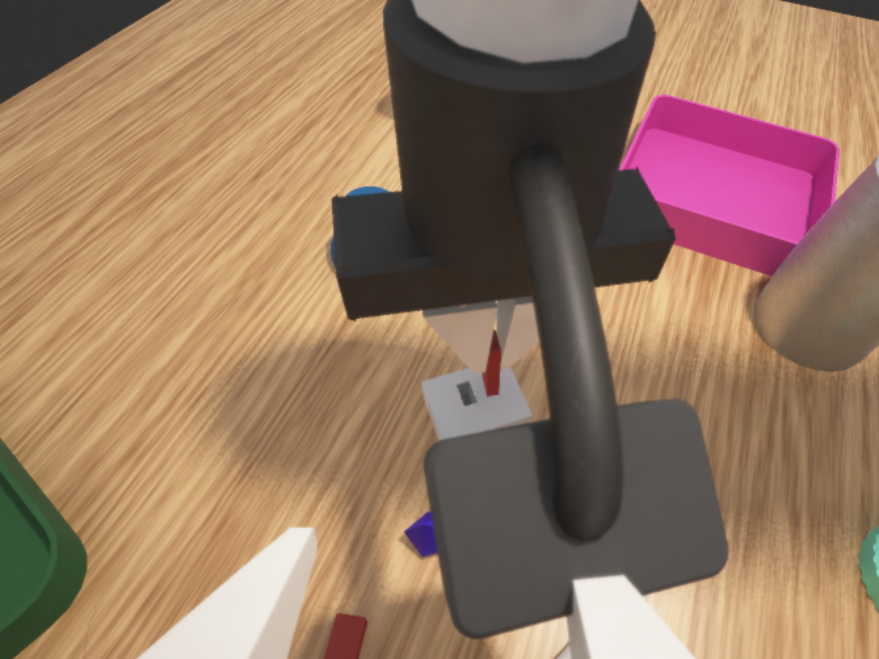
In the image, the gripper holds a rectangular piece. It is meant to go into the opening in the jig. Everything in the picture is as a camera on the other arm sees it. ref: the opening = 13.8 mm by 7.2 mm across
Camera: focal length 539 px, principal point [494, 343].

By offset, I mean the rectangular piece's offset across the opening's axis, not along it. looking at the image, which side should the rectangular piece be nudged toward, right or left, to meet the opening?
left
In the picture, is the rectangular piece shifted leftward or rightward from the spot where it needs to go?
It's shifted rightward.
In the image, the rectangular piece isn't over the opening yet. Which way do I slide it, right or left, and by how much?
Left, 12.3 mm
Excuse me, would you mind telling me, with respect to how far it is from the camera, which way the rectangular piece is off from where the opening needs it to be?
Too far from the camera
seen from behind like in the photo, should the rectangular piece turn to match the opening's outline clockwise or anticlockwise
anticlockwise
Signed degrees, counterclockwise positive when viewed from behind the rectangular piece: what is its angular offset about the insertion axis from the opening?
-9.0
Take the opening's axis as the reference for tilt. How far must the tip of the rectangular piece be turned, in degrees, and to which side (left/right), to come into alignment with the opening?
2.1 degrees, left
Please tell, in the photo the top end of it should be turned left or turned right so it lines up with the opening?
right
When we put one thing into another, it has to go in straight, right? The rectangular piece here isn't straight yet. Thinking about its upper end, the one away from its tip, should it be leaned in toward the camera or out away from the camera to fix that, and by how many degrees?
In toward the camera, 2.6 degrees.
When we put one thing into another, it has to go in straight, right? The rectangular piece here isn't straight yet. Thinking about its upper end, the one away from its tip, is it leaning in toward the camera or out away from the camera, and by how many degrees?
Out away from the camera, 2.6 degrees.
